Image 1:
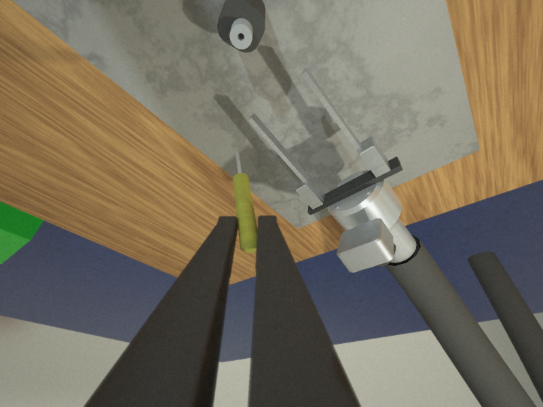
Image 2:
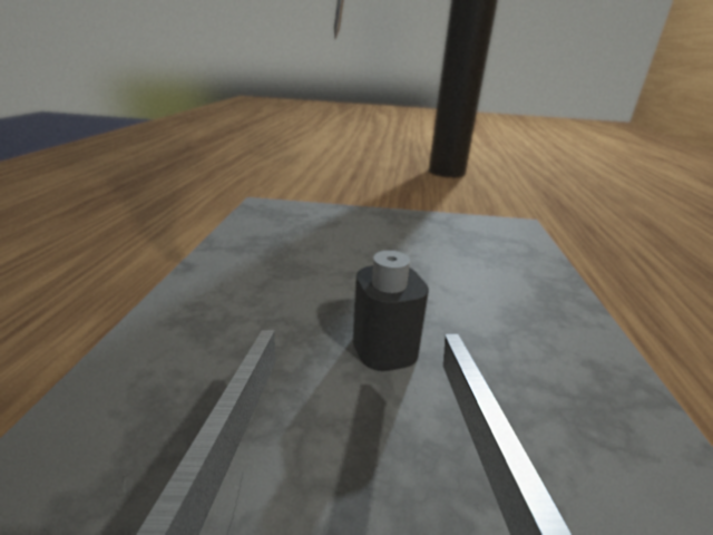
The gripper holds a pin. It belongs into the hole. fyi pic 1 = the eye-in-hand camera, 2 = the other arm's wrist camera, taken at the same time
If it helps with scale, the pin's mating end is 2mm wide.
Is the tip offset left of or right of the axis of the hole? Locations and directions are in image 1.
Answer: Right

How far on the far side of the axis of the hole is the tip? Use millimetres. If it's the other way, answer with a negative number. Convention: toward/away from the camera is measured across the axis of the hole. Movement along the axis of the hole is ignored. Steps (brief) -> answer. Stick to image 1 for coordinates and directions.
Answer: Image 1: tip at [236, 151], hole at [241, 37]
Image 2: tip at [335, 40], hole at [391, 258]
Let g be the gap along the axis, d the offset away from image 1's camera, and s the offset to the right in image 1
s ≈ 7.9 mm
In image 1 it looks 59.8 mm out along the axis: 0.3 g + 0.95 d - 0.05 s = 59.8
In image 2 it looks 61.9 mm out along the axis: 0.89 g - 0.3 d - 0.35 s = 61.9
Solving: g = 85.0 mm, d = 36.5 mm
Answer: 36.5

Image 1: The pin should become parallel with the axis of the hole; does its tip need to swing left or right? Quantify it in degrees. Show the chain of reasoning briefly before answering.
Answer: Tip at [236, 151]
50 mm back along its center line: [245, 210]
If it were straight, that would be at [229, 213]
The difference has a component of 14.7 px right
At about 1.99 px/mm, that's 14.7 / 1.99 = 7.4 mm
Its rear end leans asin(7.4 / 50) = 9° that way, so its tip points left
Answer: 9 degrees right

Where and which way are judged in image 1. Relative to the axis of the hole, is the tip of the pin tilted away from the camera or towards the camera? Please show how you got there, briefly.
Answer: If it were straight, the pin would be seen about 39° from end-on
It's seen about 36° from end-on
Its rear end leans 39 - 36 = 3° towards the camera, so its tip points away from the camera
Answer: Away
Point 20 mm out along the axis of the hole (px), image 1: [239, 47]
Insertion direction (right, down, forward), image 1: [0.00, -0.76, 0.65]
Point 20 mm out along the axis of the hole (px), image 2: [395, 217]
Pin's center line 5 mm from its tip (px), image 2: [337, 20]
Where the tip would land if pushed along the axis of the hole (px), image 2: [330, 287]
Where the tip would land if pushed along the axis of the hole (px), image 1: [244, 87]

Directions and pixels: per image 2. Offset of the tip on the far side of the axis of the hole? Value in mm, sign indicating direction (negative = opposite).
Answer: -27.6

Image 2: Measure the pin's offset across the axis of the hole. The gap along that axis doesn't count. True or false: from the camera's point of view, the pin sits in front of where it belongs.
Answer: True
